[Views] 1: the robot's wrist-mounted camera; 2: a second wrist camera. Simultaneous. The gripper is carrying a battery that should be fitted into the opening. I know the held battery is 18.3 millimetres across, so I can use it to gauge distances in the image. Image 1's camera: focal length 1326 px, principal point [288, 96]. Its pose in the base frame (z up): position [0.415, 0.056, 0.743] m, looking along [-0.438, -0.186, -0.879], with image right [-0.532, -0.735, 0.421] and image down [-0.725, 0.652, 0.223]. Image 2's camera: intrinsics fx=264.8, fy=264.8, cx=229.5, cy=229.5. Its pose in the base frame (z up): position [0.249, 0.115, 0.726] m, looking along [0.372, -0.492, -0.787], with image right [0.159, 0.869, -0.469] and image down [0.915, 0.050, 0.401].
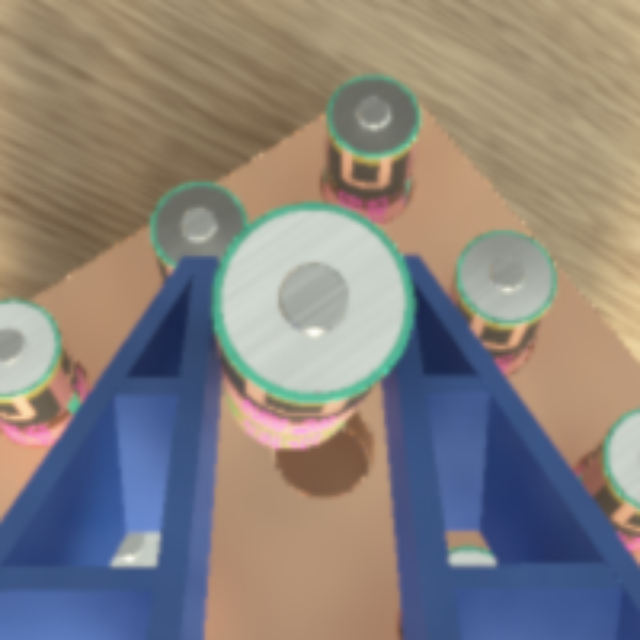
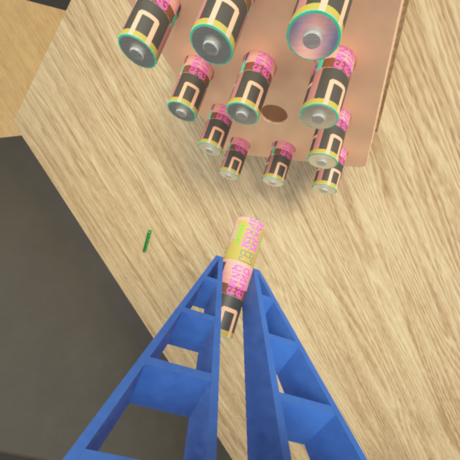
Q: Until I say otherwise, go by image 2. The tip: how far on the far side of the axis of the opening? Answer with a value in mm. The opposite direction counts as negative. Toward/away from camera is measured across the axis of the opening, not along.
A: -9

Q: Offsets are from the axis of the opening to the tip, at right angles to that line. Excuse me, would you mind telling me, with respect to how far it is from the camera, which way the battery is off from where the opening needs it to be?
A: Too near the camera

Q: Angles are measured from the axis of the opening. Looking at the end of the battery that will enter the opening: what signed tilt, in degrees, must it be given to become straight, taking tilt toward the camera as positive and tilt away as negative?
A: 10°

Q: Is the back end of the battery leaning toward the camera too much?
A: Yes

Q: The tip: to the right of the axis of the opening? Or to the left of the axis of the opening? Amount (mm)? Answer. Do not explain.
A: right, 8 mm

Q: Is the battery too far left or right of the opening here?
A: right

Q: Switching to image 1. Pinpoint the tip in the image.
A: [290, 379]

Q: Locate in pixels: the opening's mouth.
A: [323, 446]

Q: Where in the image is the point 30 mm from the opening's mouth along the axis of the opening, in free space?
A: [325, 404]

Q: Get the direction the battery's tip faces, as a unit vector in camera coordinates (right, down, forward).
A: [-0.03, 0.31, 0.95]

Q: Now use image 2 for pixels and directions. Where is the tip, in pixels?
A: [250, 223]

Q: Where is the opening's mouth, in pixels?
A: [273, 114]

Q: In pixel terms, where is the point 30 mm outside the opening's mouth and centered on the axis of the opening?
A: [261, 152]

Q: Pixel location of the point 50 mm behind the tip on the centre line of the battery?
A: [224, 305]

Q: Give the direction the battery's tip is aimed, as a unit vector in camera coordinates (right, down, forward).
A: [0.31, -0.88, 0.35]

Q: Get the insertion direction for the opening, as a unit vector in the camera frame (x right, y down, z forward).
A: [0.31, -0.93, 0.18]

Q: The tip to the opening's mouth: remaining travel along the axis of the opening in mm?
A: 81 mm

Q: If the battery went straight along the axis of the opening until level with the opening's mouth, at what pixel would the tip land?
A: [287, 110]

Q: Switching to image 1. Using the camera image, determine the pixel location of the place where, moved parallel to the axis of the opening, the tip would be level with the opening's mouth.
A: [294, 501]

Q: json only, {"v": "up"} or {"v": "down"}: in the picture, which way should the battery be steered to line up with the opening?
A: {"v": "up"}

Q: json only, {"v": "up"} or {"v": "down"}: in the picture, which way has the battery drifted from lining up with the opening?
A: {"v": "down"}
